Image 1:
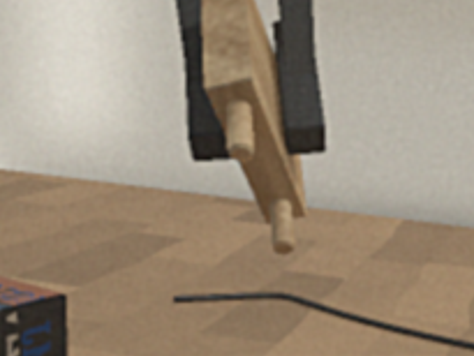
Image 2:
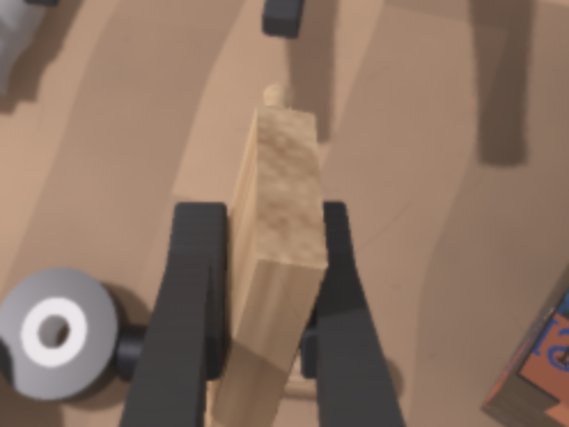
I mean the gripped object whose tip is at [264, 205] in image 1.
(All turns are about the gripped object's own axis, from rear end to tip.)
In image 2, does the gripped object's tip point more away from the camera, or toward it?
Away
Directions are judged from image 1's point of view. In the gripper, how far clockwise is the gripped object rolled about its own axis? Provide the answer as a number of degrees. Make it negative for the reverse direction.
-12.5
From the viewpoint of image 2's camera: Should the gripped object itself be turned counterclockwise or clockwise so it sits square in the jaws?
Counterclockwise
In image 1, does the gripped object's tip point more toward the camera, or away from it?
Toward
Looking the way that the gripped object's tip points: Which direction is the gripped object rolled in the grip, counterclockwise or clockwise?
Clockwise
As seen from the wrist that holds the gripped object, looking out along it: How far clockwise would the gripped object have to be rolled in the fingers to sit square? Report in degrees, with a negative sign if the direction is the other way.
-12.5
